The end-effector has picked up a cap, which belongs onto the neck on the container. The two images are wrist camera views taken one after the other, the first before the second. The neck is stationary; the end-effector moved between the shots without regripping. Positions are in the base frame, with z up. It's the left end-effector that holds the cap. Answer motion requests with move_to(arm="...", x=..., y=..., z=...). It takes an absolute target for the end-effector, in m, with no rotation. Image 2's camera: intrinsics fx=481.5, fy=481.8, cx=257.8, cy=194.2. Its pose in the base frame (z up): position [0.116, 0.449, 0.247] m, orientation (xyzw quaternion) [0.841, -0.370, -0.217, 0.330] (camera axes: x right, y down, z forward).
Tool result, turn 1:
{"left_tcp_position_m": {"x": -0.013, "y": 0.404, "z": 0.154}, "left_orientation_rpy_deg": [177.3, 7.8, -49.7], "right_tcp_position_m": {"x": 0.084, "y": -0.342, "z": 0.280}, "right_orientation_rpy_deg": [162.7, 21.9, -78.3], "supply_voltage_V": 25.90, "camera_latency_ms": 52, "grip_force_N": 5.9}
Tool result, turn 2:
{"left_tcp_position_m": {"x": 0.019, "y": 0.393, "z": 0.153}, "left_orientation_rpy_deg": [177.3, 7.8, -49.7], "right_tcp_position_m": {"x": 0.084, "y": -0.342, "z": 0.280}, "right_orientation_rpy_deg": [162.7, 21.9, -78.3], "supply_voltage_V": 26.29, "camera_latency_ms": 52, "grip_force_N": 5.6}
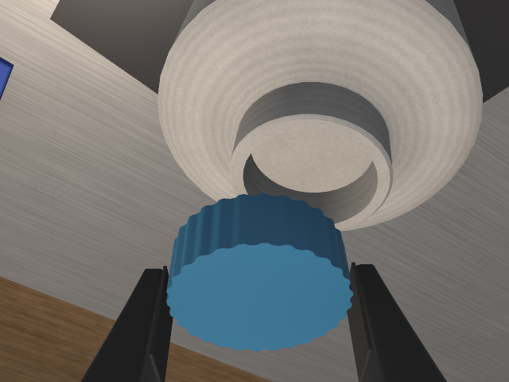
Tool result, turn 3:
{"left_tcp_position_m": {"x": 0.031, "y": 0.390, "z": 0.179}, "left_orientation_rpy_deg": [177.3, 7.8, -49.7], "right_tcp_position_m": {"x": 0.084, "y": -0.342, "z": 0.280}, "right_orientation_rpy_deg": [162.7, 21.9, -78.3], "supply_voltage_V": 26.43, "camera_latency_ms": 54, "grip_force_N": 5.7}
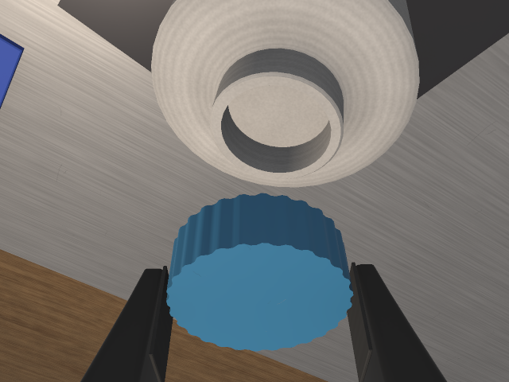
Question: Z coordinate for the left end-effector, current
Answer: 0.179
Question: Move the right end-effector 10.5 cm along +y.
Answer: move_to(arm="right", x=0.084, y=-0.237, z=0.280)
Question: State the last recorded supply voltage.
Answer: 26.43 V
